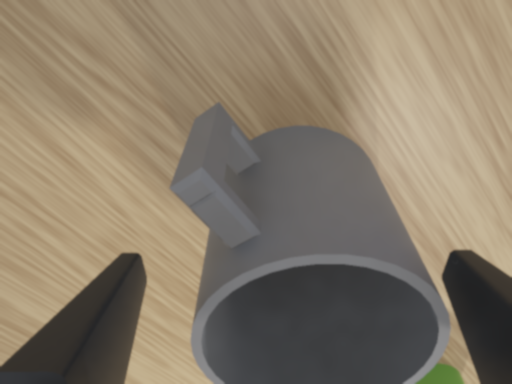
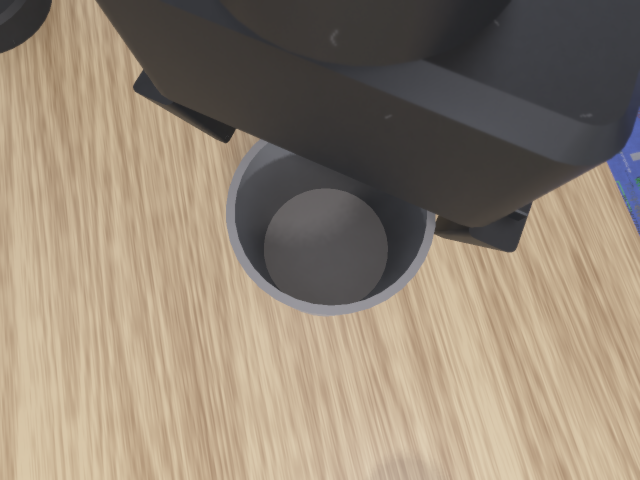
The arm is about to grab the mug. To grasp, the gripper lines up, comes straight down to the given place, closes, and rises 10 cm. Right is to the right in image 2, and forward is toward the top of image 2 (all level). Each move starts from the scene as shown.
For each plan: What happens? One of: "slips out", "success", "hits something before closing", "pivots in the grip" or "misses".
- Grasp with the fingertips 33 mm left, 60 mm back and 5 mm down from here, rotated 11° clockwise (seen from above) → slips out
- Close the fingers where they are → success
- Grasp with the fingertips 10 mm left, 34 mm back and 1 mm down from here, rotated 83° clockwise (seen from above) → hits something before closing
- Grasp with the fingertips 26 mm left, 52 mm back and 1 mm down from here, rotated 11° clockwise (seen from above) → slips out
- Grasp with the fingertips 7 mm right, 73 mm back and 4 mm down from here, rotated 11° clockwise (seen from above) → hits something before closing
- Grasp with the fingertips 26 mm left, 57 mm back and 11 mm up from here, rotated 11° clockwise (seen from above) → slips out
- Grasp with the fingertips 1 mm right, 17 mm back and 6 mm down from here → success
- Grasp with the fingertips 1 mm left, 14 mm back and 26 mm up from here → misses
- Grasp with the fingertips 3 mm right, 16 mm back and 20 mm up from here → misses
